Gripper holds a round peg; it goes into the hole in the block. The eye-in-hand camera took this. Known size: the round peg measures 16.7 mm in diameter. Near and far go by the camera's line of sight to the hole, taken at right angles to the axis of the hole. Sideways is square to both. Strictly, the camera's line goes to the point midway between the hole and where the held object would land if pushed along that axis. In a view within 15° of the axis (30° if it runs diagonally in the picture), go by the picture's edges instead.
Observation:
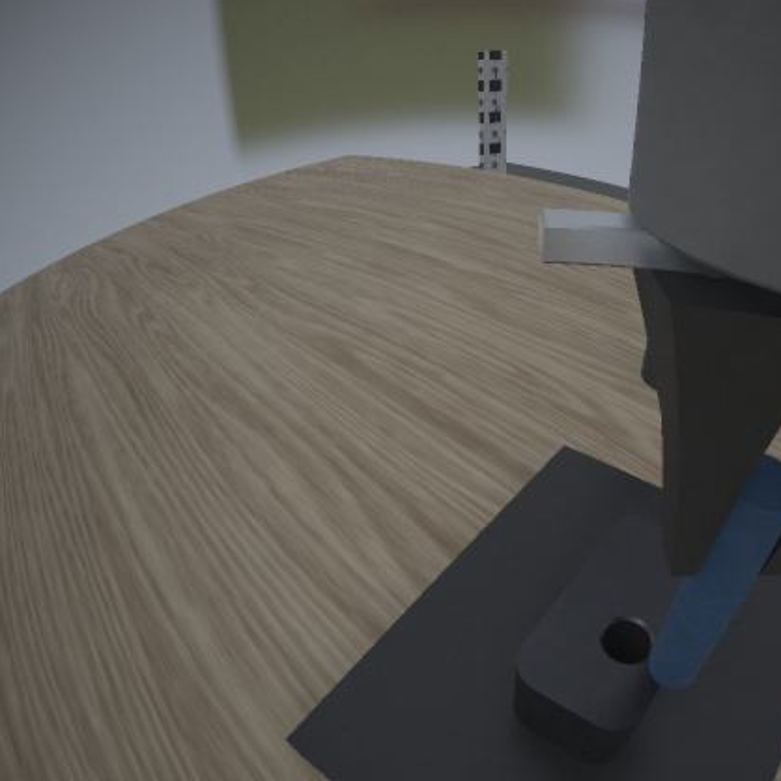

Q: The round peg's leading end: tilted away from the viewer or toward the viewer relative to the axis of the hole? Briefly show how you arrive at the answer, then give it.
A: If it were straight, the round peg would be seen about 33° from end-on
It's seen about 28° from end-on
Its rear end leans 33 - 28 = 5° toward the viewer, so its leading end points away from the viewer
Answer: away
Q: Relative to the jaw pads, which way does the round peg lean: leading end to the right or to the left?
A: right
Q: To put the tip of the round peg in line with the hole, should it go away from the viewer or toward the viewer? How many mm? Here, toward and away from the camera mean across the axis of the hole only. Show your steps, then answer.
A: Leading end at (672, 665), hole at (627, 639)
Gap along the axis ≈ 2.3 mm
Pushed straight in, it lands at (671, 669)
Its miss has a component of 8.1 px toward the viewer
Scale that way ≈ 2.52 px/mm
Offset = 8.1 / 2.52 = 3.2 mm
Answer: 3.2 mm away
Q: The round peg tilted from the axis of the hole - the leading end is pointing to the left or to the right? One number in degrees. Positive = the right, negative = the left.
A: 1
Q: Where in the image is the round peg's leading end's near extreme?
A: (663, 686)
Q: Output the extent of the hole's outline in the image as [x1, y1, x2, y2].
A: [603, 618, 652, 661]
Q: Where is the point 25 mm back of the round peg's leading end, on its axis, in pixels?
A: (692, 629)
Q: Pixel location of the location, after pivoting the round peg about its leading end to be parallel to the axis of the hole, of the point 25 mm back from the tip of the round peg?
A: (695, 624)
